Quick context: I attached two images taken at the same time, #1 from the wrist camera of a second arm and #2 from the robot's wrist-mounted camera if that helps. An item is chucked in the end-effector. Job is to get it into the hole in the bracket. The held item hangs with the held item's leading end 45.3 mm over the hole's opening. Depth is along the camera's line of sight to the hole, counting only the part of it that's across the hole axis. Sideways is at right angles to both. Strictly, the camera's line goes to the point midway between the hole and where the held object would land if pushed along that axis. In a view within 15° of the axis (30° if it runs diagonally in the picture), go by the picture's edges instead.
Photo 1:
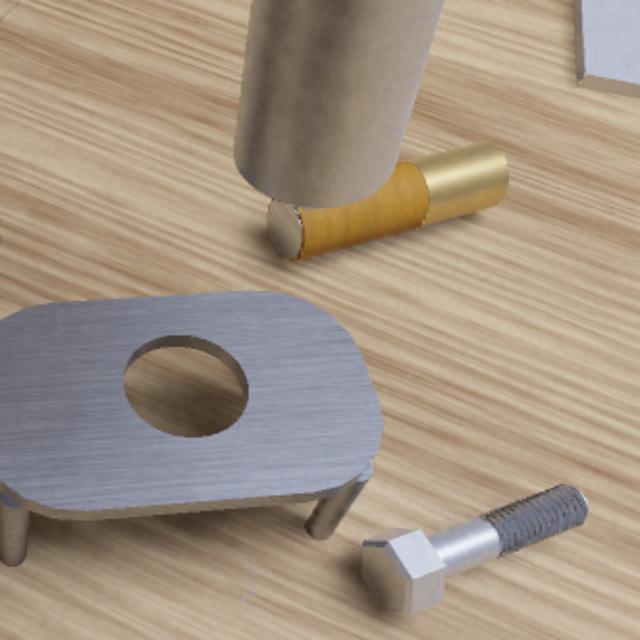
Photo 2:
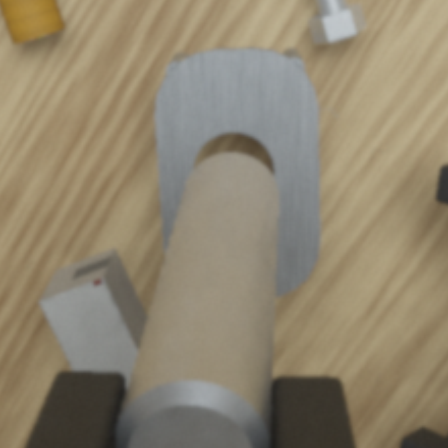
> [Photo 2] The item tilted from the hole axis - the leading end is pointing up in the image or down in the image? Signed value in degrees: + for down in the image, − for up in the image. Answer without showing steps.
-6
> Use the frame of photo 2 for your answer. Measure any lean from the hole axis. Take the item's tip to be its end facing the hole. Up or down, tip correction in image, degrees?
Down 6°
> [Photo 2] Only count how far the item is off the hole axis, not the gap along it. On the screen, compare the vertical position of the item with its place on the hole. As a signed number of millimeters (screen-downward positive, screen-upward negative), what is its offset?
-7.2 mm
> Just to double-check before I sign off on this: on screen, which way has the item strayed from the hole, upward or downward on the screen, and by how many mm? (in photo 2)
Upward, 7.2 mm
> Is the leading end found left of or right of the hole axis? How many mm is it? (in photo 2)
right, 0.3 mm
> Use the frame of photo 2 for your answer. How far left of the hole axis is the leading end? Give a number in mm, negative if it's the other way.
-0.3
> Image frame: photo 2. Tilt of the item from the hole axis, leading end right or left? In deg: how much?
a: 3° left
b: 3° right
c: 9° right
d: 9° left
b
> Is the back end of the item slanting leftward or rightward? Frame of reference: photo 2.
It slants leftward.
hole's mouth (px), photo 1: [185, 384]
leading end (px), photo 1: [310, 166]
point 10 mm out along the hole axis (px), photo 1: [197, 346]
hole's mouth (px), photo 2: [233, 172]
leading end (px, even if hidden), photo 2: [232, 193]
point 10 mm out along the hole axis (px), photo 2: [233, 182]
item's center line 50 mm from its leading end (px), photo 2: [212, 315]
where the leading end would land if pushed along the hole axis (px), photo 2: [234, 144]
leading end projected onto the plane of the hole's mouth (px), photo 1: [229, 384]
